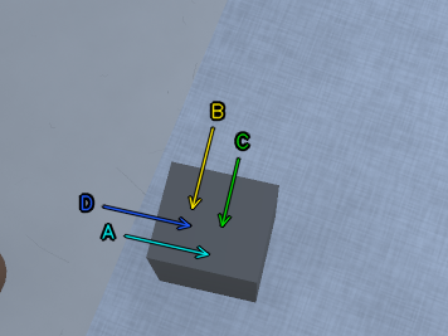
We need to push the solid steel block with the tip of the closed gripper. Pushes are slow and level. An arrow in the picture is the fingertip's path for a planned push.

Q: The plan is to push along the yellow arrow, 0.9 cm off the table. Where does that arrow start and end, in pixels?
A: From (212, 128) to (192, 208)

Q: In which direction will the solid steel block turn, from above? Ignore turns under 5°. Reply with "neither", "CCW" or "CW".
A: CCW
